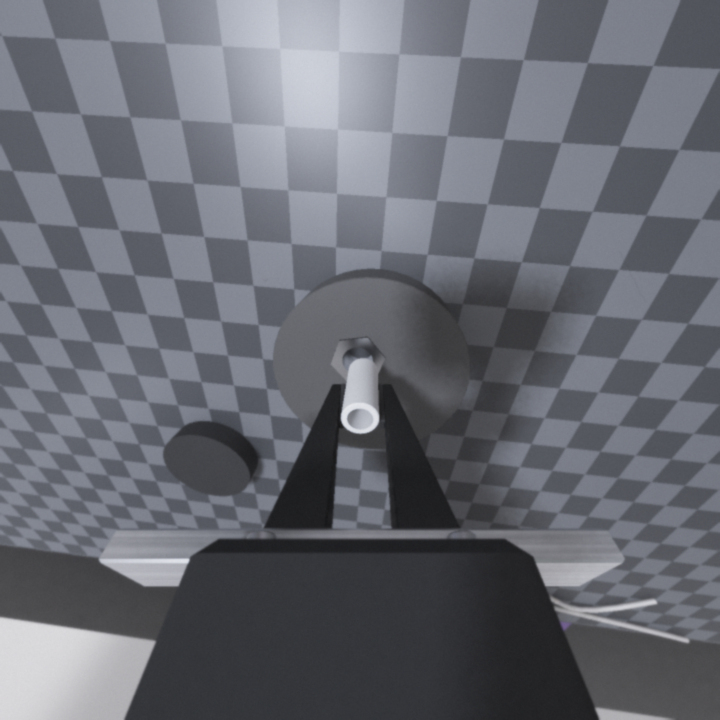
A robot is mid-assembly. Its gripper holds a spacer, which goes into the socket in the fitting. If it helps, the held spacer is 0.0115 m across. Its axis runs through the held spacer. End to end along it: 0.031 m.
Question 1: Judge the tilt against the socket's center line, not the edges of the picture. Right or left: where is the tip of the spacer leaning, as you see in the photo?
left
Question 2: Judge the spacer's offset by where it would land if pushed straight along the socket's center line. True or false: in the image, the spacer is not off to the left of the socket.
True
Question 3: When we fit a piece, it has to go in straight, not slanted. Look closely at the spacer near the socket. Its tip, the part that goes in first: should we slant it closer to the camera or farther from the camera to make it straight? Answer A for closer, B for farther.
A
